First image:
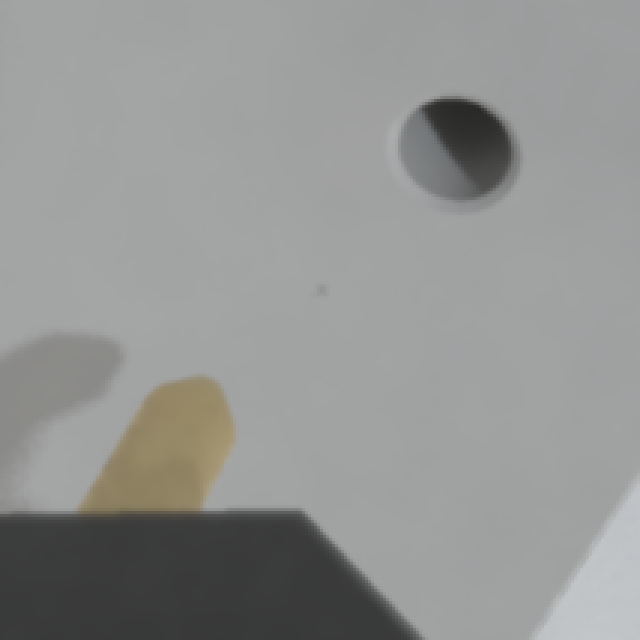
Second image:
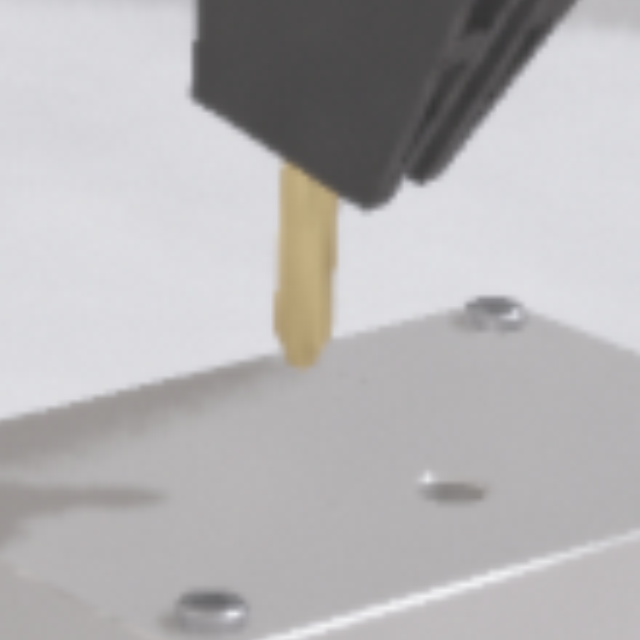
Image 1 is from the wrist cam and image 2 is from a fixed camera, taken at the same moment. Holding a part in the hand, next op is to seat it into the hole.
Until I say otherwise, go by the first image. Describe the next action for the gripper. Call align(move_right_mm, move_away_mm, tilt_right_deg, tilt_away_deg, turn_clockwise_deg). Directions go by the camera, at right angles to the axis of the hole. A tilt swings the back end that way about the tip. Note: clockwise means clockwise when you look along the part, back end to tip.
align(5.3, -12.0, -1, 0, 0)

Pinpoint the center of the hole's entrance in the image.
[452, 153]

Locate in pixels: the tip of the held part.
[204, 393]

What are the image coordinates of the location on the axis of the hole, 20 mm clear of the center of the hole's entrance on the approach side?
[363, 349]

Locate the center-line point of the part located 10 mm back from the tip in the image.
[140, 509]

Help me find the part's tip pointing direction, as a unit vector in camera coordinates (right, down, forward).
[0.36, -0.40, 0.84]

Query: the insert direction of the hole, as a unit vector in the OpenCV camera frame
[0.37, -0.40, 0.84]

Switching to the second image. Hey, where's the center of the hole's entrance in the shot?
[450, 488]

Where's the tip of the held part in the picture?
[301, 364]

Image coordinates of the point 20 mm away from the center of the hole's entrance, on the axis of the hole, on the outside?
[461, 255]

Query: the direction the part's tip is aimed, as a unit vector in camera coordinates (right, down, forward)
[-0.05, 0.97, 0.24]

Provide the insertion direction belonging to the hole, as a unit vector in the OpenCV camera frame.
[-0.04, 0.97, 0.24]

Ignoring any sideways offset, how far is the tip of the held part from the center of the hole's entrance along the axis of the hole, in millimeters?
12 mm

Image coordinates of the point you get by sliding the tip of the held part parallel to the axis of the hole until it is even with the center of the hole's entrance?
[295, 498]

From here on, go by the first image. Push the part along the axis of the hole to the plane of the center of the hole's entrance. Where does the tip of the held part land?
[267, 284]
